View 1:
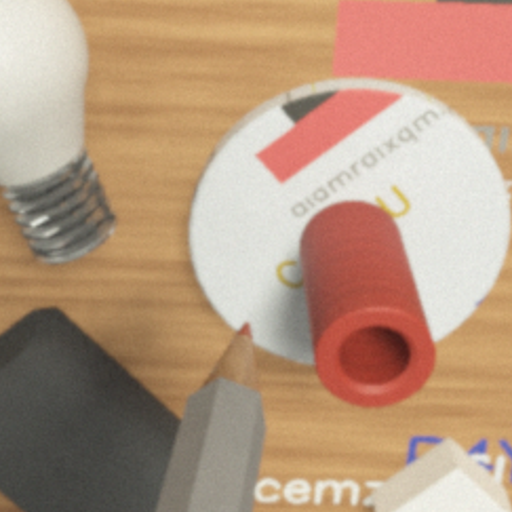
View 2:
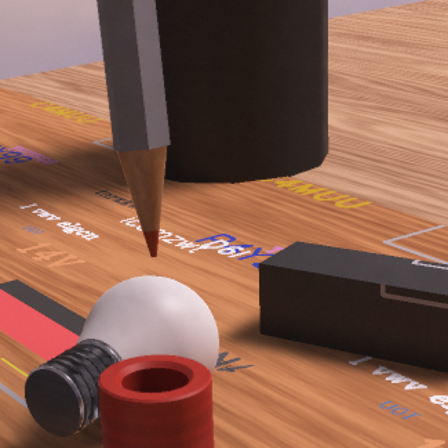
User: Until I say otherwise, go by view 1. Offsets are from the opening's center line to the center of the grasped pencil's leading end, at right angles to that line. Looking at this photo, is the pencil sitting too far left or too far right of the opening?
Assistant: It's sitting too far left.
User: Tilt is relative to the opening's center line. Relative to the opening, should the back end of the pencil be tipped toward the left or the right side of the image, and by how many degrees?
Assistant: Toward the right side, 8 degrees
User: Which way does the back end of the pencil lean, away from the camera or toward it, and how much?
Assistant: Toward the camera, 3 degrees.
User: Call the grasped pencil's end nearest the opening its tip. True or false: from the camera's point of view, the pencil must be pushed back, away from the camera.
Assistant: True
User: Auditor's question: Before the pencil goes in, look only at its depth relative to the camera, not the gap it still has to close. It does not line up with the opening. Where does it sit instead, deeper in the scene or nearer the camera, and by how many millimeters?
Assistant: Nearer the camera, 19 mm
